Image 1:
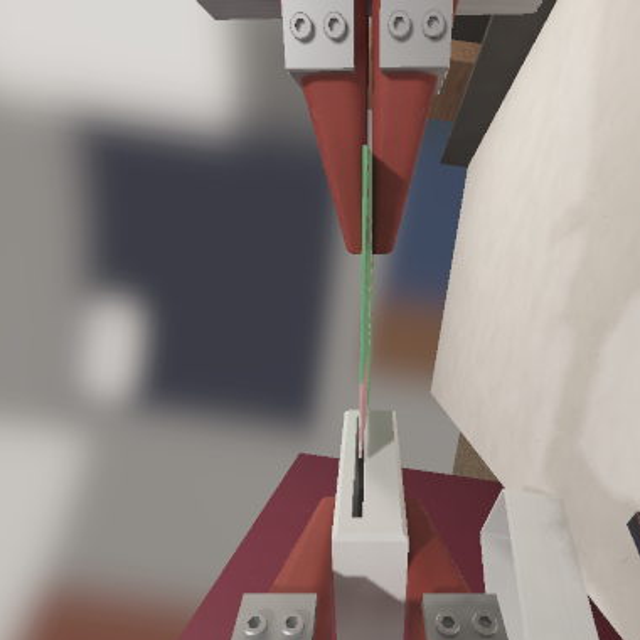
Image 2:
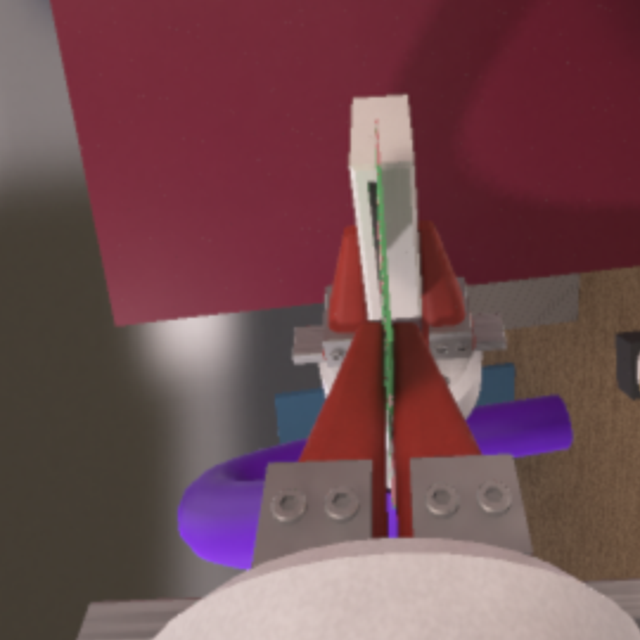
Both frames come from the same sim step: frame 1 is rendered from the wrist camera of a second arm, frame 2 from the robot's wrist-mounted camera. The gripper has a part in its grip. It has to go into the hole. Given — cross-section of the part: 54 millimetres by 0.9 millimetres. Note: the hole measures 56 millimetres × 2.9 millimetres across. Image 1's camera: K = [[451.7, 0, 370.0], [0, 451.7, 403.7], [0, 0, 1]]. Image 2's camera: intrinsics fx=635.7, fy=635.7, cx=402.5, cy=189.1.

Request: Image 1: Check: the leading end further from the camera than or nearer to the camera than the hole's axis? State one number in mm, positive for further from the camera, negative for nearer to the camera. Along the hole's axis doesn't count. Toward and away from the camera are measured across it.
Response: 23.2
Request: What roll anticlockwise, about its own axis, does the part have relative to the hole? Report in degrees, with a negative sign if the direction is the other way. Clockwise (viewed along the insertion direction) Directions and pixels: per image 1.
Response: -3.0
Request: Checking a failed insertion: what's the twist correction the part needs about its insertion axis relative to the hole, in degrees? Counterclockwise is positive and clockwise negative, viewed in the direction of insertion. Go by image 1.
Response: 3.0°
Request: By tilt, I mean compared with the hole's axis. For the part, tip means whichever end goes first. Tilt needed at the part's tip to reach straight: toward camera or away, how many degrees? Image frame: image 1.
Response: Away, 2.1°
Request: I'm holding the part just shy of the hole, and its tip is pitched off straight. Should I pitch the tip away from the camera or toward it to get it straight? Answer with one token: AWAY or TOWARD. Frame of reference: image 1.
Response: AWAY
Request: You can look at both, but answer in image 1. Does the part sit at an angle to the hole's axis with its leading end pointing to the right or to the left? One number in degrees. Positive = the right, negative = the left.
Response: -1.4
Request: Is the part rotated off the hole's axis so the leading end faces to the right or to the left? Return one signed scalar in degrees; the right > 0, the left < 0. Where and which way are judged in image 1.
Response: -1.4
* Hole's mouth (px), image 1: [359, 457]
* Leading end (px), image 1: [365, 419]
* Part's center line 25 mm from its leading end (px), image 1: [366, 354]
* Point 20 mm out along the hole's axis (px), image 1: [359, 403]
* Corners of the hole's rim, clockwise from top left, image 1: [357, 415], [365, 415], [363, 517], [352, 517]
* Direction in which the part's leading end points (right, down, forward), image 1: [-0.02, 0.90, 0.43]
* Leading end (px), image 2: [378, 195]
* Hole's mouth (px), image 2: [379, 249]
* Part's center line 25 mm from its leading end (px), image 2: [381, 245]
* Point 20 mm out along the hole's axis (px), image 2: [380, 291]
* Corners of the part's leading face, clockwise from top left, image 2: [374, 123], [377, 123], [381, 258], [379, 258]
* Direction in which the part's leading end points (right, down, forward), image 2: [-0.06, -0.55, 0.83]
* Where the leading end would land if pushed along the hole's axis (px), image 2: [378, 193]
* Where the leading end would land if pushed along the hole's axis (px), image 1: [365, 422]
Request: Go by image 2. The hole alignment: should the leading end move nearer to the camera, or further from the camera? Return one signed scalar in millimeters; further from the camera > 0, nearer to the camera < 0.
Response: 23.3
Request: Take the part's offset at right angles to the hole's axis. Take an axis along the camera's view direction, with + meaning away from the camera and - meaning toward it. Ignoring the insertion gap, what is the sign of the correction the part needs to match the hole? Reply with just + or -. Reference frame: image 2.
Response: +
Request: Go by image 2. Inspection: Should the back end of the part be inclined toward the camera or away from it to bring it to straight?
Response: The back end should be inclined 2.2° away from the camera.
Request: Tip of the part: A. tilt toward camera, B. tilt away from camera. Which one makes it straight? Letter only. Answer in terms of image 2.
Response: A
